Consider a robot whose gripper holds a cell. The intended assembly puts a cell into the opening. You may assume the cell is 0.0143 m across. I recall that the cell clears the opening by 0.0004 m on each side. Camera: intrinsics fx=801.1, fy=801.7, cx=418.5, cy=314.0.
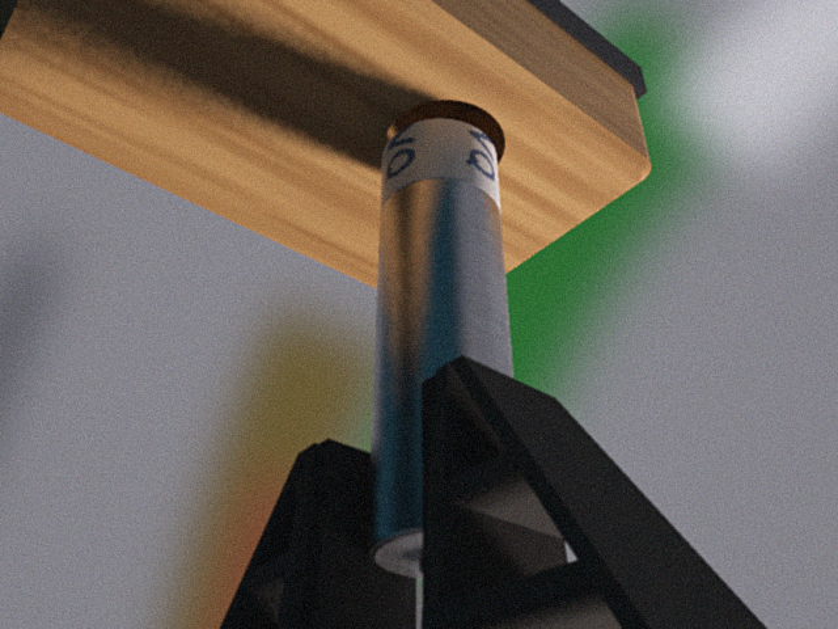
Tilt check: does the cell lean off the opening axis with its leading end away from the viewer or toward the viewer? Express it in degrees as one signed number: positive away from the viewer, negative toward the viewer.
0
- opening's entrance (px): [445, 147]
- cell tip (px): [438, 160]
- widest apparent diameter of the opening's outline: 120 px
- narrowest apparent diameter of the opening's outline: 89 px
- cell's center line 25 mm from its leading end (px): [442, 326]
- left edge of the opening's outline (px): [385, 149]
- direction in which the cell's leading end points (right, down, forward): [0.00, -0.82, 0.57]
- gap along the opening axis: 2.0 mm
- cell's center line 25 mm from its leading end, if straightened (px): [442, 326]
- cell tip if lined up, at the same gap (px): [445, 158]
